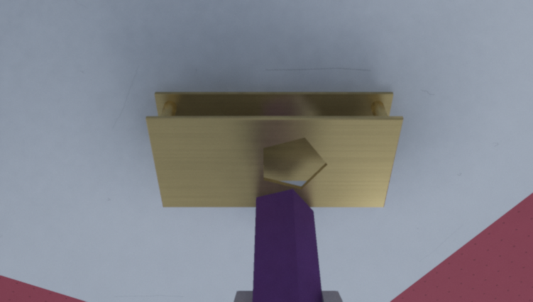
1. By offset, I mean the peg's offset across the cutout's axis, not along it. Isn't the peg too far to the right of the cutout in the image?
No
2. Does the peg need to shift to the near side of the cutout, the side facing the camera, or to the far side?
near
